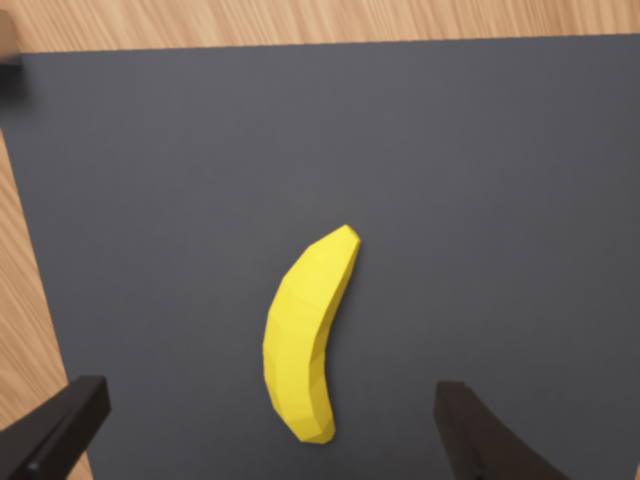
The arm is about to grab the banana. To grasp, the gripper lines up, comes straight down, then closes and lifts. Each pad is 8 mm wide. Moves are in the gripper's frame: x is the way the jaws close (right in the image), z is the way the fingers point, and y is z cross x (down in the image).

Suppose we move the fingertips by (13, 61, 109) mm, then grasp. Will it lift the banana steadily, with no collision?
Yes

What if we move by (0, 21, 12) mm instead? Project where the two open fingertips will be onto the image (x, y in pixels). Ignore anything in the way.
(139, 428) and (415, 433)
